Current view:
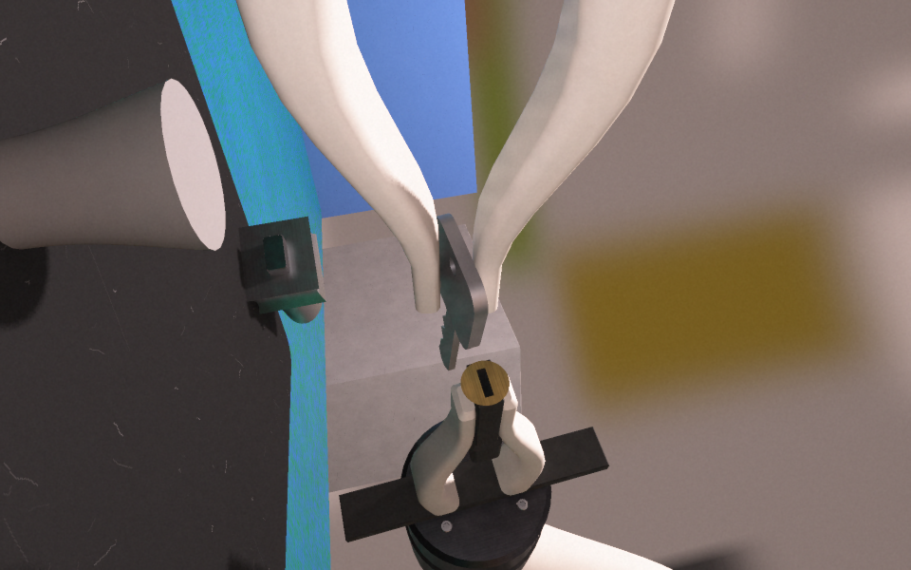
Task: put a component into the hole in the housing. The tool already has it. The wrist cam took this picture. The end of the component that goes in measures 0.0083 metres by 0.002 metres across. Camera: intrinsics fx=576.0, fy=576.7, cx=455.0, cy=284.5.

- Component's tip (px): (446, 360)
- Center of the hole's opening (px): (485, 382)
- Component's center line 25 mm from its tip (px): (451, 321)
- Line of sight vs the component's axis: 23°
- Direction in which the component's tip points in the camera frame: [-0.07, 0.50, 0.86]
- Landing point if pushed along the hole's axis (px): (446, 372)
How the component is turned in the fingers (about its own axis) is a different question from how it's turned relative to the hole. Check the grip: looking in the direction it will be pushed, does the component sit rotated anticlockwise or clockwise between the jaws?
It sits rotated anticlockwise between the jaws.
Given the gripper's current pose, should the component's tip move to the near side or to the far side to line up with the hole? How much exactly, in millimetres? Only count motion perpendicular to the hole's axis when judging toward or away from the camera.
2.9 mm to the near side
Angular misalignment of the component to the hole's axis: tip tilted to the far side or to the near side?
Far side
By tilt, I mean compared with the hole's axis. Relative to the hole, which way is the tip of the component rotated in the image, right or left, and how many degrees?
Left, 4 degrees
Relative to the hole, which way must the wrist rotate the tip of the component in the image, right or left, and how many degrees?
Right, 4 degrees
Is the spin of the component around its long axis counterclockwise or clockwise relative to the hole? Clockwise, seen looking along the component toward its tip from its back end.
Counterclockwise
